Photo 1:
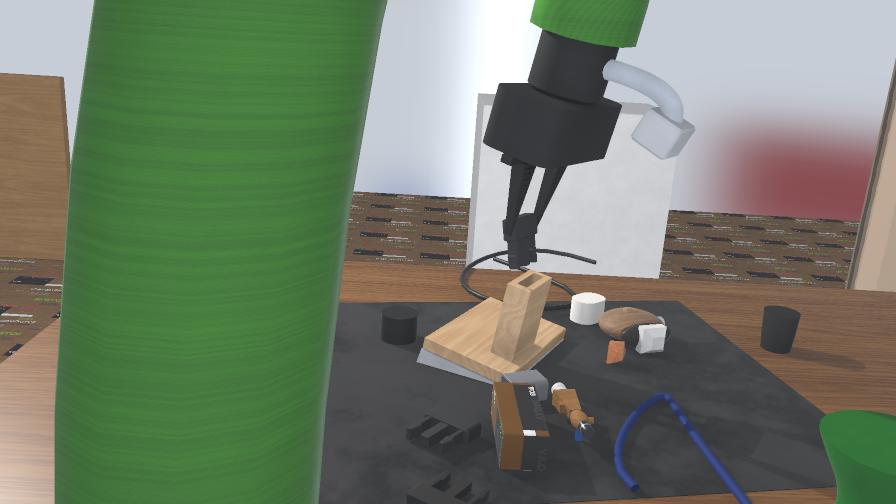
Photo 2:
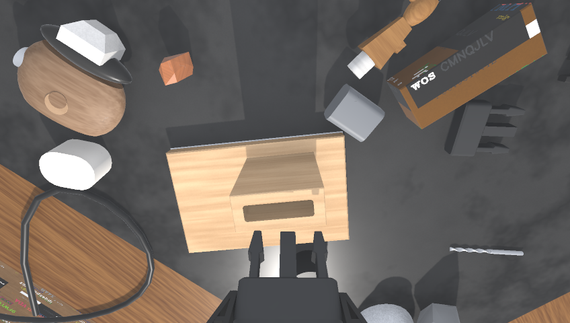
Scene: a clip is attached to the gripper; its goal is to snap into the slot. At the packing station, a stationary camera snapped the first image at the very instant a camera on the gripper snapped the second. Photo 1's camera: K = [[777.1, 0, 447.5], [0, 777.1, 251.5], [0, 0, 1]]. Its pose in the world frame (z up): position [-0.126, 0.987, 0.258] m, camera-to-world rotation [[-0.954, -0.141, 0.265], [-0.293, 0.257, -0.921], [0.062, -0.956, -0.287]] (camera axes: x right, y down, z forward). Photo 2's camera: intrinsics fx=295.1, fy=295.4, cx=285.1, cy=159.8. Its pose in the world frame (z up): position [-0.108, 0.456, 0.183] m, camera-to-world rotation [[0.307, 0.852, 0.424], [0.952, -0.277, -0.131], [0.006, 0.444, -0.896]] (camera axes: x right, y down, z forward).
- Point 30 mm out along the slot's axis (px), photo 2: [275, 249]
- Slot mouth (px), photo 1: [530, 280]
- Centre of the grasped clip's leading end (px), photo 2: [287, 236]
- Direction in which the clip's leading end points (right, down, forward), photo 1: [0.09, 0.98, 0.17]

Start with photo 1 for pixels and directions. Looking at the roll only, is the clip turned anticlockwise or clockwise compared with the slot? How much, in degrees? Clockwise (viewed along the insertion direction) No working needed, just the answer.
Clockwise, 6°
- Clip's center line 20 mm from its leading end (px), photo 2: [287, 279]

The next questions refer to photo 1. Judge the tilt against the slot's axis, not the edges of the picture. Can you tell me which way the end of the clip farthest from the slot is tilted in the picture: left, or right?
Left
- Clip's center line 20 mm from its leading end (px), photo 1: [521, 239]
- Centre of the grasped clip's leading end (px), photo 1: [523, 265]

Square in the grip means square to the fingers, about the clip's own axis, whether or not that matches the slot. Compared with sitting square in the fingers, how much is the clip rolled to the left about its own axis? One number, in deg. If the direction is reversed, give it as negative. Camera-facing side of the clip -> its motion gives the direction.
0
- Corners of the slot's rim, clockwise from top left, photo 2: [242, 205], [313, 199], [314, 216], [244, 222]
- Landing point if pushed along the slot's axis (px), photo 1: [520, 277]
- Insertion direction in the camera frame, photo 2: [0.01, -0.30, 0.95]

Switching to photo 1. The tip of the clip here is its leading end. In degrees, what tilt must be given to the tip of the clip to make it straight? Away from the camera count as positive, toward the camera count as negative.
+9°
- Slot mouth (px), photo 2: [278, 211]
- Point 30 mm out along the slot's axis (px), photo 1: [540, 243]
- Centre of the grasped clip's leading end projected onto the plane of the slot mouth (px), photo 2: [287, 224]
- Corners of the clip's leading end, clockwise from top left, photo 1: [509, 269], [528, 261], [537, 261], [518, 269]
